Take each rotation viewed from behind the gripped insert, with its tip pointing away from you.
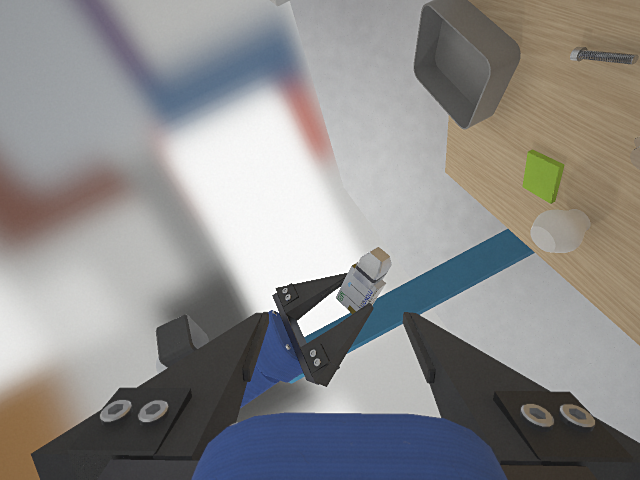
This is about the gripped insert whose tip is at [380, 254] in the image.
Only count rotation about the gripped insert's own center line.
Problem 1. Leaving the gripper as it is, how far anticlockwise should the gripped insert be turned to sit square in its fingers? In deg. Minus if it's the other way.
22.1
